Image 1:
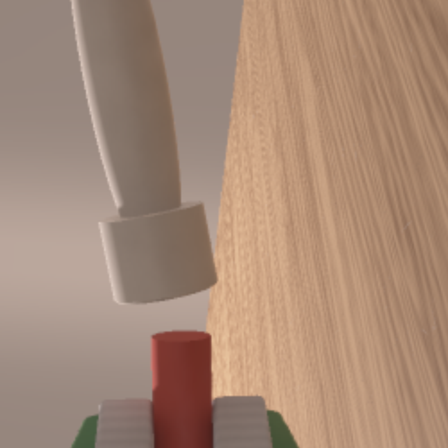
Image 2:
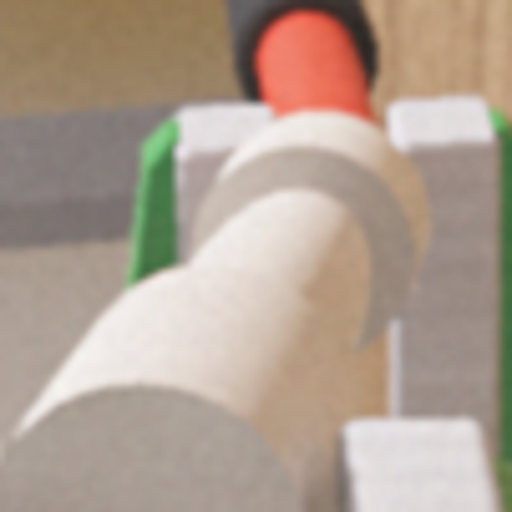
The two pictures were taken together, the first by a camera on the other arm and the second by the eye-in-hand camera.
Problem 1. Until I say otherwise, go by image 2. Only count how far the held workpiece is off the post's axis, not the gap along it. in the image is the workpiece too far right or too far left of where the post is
too far left
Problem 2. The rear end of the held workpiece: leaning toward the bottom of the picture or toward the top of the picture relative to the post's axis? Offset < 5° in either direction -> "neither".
neither
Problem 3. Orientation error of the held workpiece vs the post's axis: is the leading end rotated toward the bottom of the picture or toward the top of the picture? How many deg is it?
0°
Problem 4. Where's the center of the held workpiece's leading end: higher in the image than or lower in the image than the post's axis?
Higher
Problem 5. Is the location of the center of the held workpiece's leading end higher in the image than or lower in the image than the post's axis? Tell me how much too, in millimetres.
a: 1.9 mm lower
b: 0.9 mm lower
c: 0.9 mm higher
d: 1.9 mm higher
c
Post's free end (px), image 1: x=181, y=335
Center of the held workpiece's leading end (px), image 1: x=166, y=292
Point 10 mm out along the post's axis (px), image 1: x=179, y=246
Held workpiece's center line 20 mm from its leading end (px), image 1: x=132, y=113
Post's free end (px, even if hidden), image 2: x=347, y=216
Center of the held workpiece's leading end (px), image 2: x=323, y=217
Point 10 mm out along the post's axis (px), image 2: x=357, y=254
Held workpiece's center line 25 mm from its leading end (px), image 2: x=261, y=329
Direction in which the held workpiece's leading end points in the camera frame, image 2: [0.12, -0.17, 0.98]
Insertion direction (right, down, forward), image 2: [-0.05, -0.16, 0.99]
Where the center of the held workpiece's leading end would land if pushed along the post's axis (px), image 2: x=319, y=200
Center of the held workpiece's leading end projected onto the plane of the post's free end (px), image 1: x=167, y=334
